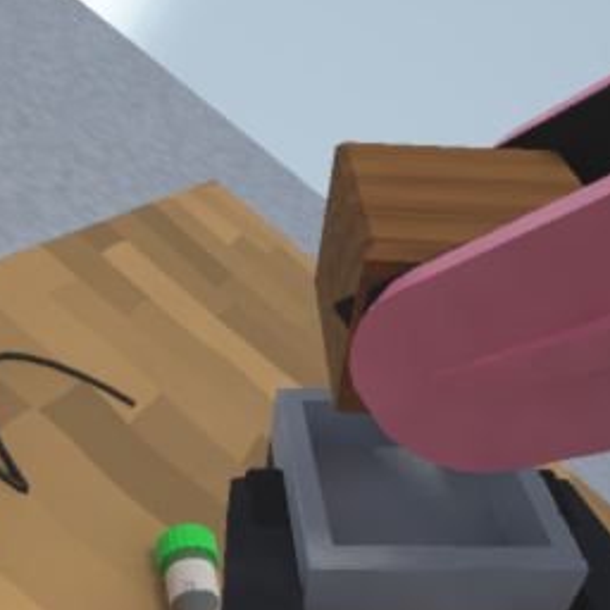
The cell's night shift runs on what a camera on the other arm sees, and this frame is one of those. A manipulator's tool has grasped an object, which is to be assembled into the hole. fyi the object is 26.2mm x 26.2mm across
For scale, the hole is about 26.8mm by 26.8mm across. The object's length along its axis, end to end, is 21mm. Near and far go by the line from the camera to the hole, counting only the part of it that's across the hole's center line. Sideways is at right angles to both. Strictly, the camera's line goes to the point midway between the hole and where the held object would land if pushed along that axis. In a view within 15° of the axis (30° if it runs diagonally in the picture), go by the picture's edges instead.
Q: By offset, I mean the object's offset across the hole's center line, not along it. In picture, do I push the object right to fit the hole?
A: Yes
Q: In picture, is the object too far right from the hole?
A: No
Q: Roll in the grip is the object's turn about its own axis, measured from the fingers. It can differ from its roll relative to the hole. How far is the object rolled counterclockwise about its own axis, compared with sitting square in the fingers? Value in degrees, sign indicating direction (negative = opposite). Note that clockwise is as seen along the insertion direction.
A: +28
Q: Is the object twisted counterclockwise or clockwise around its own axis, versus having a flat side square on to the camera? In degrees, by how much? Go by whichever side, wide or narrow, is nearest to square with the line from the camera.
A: 20° counterclockwise
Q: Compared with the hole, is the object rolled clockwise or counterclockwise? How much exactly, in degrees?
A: 4° clockwise
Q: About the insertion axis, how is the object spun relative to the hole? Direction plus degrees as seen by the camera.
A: CW 4°
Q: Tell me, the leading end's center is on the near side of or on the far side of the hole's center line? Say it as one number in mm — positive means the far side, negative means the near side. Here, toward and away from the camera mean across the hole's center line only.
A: +0.2
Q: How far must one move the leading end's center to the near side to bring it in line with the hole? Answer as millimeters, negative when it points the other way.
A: +0.2
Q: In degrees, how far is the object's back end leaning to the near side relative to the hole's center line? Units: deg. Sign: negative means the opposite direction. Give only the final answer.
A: 0
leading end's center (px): (431, 351)
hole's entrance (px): (415, 466)
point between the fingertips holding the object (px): (436, 305)
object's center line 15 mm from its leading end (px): (461, 242)
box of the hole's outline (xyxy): [301, 400, 553, 546]
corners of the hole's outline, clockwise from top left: (301, 400), (482, 401), (553, 546), (332, 545)
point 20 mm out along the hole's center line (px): (450, 347)
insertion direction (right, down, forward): [-0.02, 0.78, 0.62]
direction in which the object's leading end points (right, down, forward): [-0.02, 0.78, 0.62]
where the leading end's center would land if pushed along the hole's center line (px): (400, 461)
